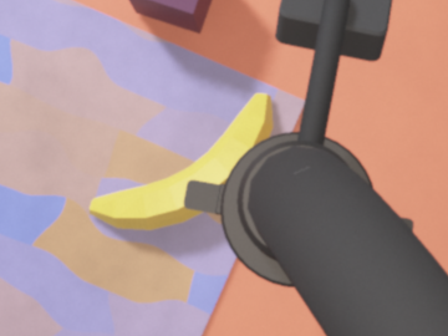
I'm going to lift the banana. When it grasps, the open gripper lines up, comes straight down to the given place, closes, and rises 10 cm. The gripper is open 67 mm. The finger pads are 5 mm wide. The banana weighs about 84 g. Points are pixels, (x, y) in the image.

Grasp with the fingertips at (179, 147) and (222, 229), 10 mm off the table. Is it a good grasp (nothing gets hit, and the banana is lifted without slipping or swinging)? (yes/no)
yes
